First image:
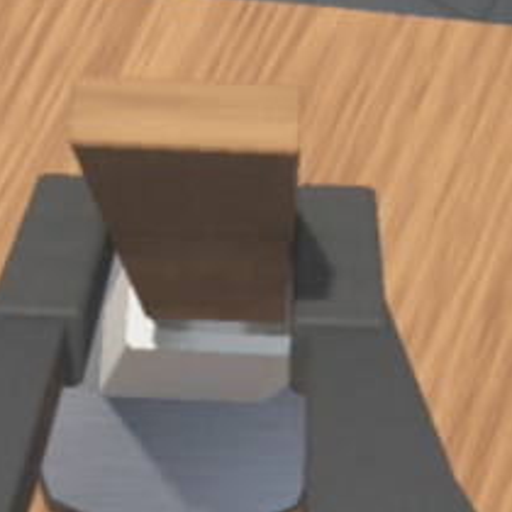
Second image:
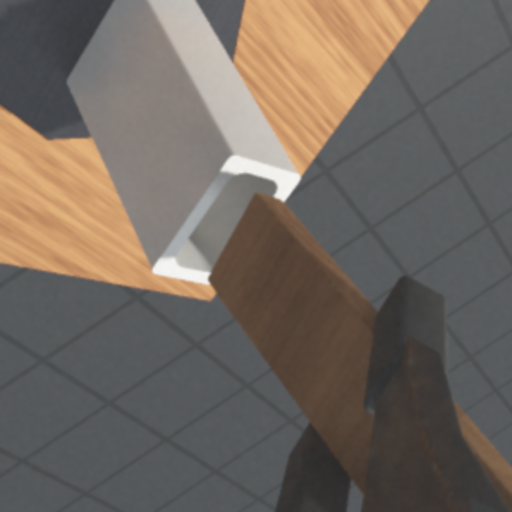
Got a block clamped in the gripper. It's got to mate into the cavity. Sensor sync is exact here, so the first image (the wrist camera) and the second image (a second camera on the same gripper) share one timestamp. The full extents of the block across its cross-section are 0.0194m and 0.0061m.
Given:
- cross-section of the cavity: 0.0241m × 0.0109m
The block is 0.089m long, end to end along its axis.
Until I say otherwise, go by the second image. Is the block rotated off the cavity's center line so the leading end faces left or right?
Left
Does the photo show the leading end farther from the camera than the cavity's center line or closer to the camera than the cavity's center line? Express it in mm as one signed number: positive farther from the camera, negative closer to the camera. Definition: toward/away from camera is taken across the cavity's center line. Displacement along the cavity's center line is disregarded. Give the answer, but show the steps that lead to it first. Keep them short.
The second image: leading end at (243, 239), cavity at (226, 224)
The first image: leading end at (216, 299), cavity at (233, 295)
Let g be the gap along the axis, d the offset away from the second image's camera, and s the offset to the right in the second image
s ≈ 1.4 mm
In the second image it looks 3.7 mm out along the axis: 0.73 g + 0.68 d = 3.7
In the first image it looks -1.8 mm out along the axis: 0.22 g + 0.98 d + 0.03 s = -1.8
Solving: g = 8.6 mm, d = -3.8 mm
Answer: -3.8
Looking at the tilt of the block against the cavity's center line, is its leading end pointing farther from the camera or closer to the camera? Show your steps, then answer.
Leading end at (243, 239)
30 mm back along its center line: (321, 338)
If it were straight, that would be at (307, 359)
The difference has a component of 10.6 px closer to the camera
At about 3.53 px/mm, that's 10.6 / 3.53 = 3.0 mm
Its tail end leans asin(3.0 / 30) = 6° that way, so its leading end points farther from the camera
Answer: Farther
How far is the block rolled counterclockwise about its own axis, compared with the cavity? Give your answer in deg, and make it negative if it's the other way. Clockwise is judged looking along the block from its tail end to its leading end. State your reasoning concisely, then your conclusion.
Across its leading end, its midline runs from (218, 282) to (268, 194)
Matched to the cavity, that would run from (219, 282) to (268, 194)
So it's rolled about 0°
Answer: 0
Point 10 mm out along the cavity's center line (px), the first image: (244, 283)
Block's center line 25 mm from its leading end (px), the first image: (210, 263)
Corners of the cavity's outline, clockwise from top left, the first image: (150, 252), (318, 263), (315, 338), (146, 329)
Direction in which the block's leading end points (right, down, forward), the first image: [-0.08, 0.28, 0.96]
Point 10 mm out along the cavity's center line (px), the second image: (245, 260)
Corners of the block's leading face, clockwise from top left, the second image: (254, 190), (282, 198), (232, 285), (204, 279)
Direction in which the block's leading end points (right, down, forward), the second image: [-0.56, -0.58, 0.59]
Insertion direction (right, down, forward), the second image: [-0.47, -0.70, 0.53]
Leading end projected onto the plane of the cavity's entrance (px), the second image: (226, 207)
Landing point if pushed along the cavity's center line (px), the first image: (208, 309)
